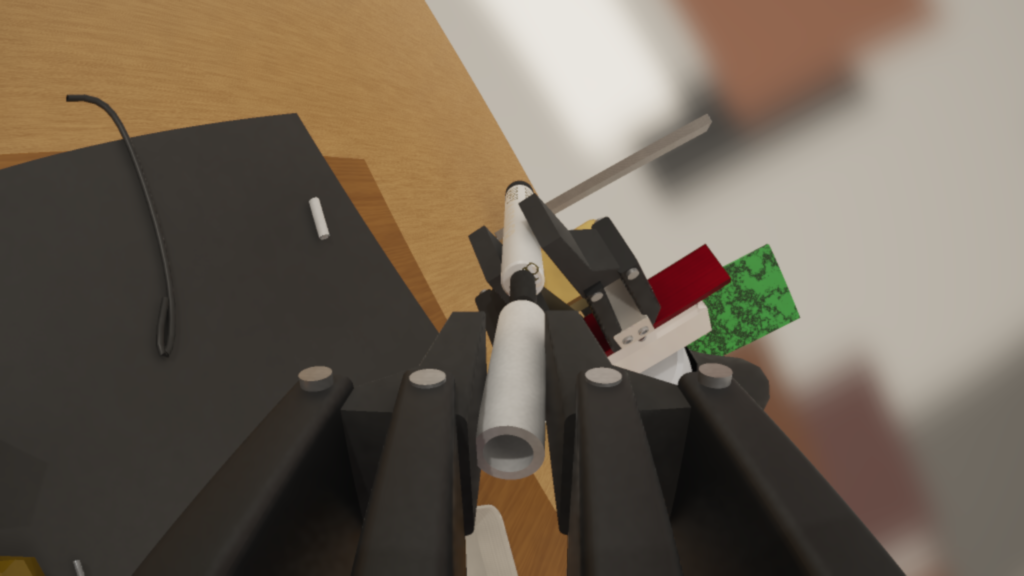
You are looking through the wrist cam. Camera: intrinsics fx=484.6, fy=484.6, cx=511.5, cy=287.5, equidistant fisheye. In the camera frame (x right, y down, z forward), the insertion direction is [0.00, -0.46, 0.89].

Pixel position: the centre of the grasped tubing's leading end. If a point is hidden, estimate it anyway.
(522, 321)

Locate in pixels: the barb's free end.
(523, 305)

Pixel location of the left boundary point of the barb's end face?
(512, 305)

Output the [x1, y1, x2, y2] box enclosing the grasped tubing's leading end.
[498, 299, 546, 342]

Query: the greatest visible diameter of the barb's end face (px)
22

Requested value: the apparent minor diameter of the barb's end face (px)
19

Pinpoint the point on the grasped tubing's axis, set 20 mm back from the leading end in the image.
(517, 367)

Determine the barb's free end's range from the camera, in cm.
12.2 cm

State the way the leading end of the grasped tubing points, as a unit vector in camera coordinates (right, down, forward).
[0.07, -0.38, 0.92]

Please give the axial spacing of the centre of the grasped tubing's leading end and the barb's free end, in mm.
11.6

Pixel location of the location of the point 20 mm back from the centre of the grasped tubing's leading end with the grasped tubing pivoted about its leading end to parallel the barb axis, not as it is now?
(524, 375)

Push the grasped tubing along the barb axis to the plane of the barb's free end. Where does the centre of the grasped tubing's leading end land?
(521, 297)

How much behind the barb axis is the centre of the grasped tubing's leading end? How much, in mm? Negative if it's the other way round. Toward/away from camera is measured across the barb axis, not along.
-2.4

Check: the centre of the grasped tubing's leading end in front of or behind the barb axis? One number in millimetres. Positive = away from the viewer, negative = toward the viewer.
-2.4

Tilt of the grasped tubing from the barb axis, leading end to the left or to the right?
right

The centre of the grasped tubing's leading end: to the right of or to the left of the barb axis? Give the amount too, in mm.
0.4 mm left

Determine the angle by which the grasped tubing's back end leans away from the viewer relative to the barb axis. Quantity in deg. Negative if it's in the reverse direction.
-5
